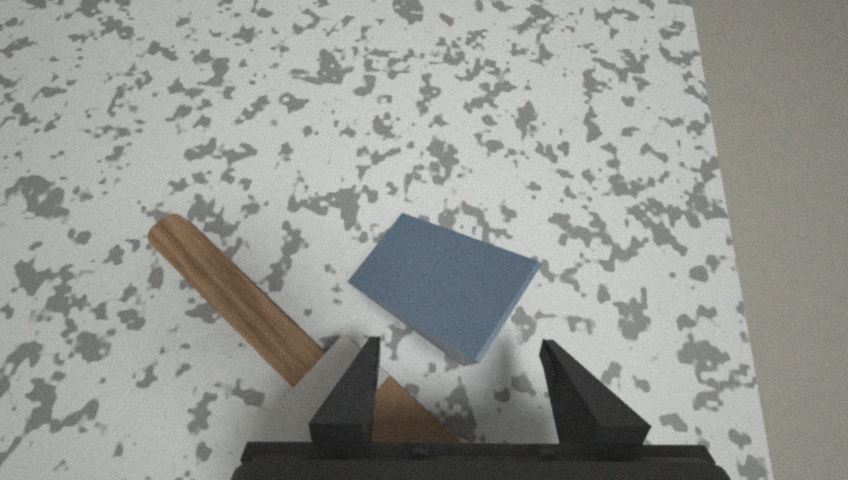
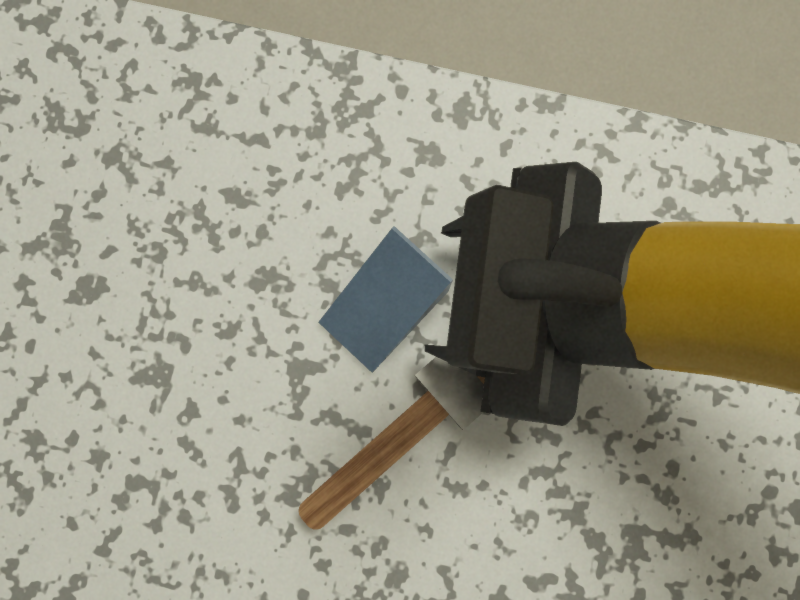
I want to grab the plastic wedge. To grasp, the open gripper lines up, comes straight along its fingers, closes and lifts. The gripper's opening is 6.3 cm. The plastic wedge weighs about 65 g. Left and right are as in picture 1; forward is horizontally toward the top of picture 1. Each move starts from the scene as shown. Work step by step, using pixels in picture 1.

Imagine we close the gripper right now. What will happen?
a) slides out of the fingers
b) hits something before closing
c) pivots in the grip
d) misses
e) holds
Open fingertips: (380, 344) and (540, 346)
Their height above the table: 2.7 cm
Way in: clear.
The fingers overlap it by 1.3 cm from their tips.
They meet a corner or a slope.
That's too steep for friction to hold.
Answer: a

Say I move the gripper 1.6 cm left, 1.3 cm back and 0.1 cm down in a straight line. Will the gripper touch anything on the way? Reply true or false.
Path of the gripper's tip: (460, 345) to (419, 381)
Height above the table: 2.7 cm to 2.6 cm
Nothing is in the way.
Answer: false
